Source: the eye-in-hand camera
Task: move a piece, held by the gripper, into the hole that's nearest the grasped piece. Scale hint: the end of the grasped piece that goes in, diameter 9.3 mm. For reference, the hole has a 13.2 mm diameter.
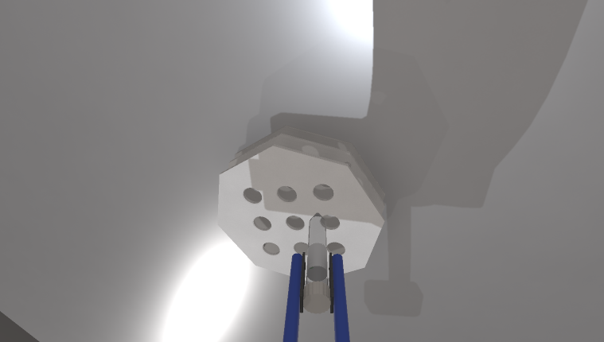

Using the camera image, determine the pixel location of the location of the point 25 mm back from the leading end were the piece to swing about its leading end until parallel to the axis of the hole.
[308, 246]

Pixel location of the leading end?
[317, 214]

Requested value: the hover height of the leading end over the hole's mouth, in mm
23.1 mm

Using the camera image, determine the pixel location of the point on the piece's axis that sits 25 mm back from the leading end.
[317, 243]

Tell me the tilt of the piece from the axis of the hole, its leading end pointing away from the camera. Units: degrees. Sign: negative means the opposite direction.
7

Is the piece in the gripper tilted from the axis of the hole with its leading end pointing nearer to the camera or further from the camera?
Further

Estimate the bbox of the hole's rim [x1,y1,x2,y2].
[313, 184, 333, 201]

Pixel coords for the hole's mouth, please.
[323, 193]

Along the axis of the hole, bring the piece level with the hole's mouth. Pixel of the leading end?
[324, 190]

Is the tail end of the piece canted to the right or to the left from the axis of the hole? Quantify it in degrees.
Right, 9°

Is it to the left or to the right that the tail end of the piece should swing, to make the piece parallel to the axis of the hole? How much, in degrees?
Left, 9°
